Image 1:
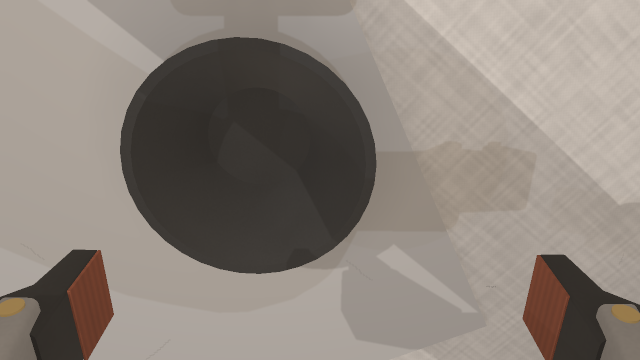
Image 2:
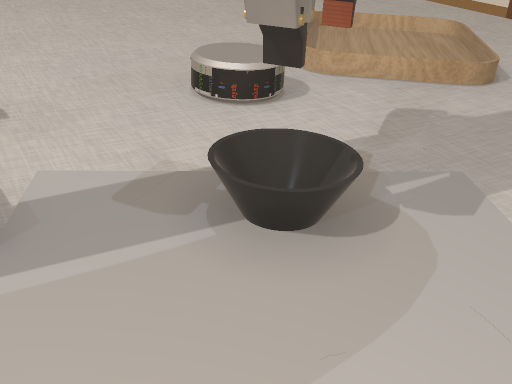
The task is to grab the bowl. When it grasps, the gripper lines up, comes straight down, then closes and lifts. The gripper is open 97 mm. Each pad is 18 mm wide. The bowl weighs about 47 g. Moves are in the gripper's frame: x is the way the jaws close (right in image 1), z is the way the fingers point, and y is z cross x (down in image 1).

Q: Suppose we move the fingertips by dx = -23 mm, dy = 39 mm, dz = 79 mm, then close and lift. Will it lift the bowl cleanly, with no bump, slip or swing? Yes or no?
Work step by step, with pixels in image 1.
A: Open fingertips: (144, 242) and (381, 244)
Their height above the table: 12 mm
Way in: clear.
The fingers overlap it by 22 mm from their tips.
They meet a corner or a slope.
That's too steep for friction to hold.
Answer: No
